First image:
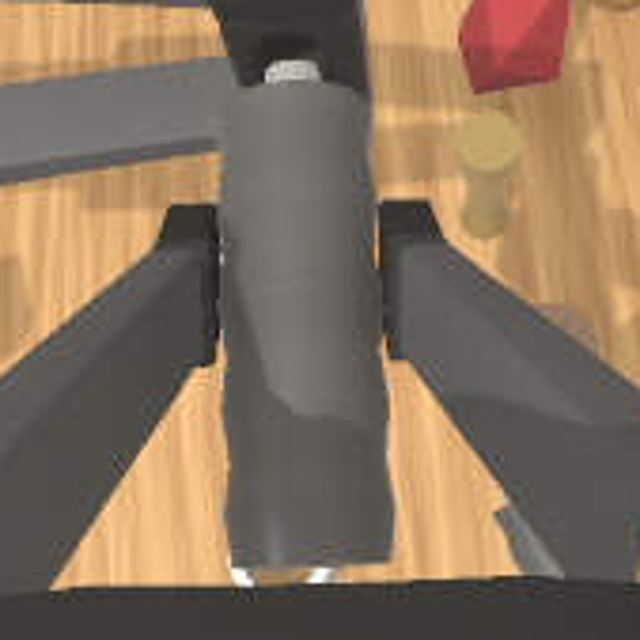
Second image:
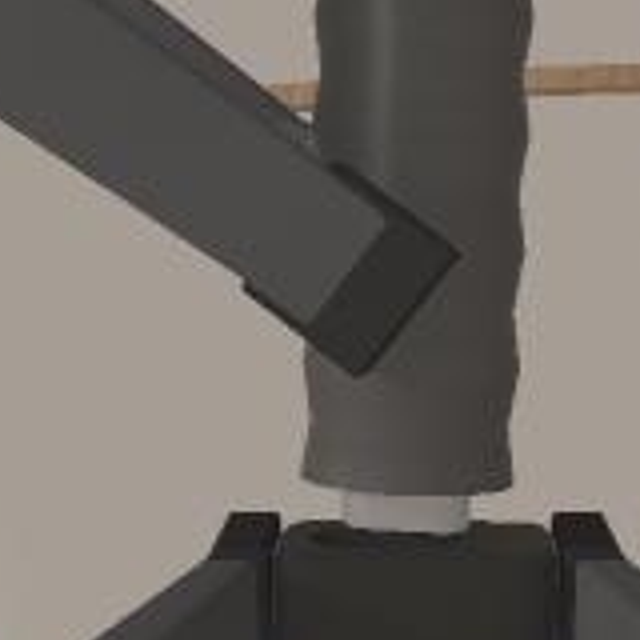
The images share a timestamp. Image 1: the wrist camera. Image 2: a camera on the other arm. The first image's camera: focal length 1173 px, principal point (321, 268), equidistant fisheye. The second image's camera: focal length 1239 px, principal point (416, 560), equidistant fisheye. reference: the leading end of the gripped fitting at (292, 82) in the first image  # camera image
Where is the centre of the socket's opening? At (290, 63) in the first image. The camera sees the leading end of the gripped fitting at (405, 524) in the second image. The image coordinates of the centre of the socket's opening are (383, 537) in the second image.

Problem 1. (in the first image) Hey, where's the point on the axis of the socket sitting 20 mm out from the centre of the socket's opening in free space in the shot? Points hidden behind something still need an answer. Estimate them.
(292, 174)

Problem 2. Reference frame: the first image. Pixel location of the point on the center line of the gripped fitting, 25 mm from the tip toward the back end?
(297, 223)

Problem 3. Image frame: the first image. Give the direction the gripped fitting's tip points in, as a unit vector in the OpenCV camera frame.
[-0.04, -0.96, 0.28]

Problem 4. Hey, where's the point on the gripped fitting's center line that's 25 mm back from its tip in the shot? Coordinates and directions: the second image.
(411, 347)

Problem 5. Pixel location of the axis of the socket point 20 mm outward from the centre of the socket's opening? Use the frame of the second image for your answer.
(383, 397)

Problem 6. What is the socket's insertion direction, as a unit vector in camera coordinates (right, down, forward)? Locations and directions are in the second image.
[0.00, 0.97, 0.25]

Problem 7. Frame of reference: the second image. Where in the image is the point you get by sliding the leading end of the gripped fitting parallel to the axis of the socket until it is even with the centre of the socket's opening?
(405, 537)

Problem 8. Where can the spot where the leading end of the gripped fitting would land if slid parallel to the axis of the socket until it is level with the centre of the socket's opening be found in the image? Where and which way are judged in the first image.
(292, 72)

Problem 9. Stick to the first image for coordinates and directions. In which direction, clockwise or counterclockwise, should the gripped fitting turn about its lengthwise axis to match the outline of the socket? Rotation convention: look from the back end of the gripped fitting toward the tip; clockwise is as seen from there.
Counterclockwise

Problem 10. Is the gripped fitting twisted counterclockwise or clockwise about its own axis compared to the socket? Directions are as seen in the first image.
Clockwise

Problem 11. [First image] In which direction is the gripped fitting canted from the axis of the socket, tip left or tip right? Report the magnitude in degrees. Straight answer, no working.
Left, 1°

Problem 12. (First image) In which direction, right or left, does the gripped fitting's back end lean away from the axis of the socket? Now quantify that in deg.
Right, 1°

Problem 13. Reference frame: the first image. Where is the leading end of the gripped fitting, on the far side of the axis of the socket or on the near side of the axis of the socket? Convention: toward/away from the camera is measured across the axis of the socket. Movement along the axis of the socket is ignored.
Far side

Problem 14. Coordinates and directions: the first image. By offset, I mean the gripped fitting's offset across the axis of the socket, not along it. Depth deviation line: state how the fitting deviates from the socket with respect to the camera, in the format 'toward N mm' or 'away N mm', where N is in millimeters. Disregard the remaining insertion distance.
away 3.1 mm

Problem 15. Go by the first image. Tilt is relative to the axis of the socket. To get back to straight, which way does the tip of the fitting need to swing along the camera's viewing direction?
Away from the camera

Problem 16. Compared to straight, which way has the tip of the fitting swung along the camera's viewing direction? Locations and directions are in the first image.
Toward the camera
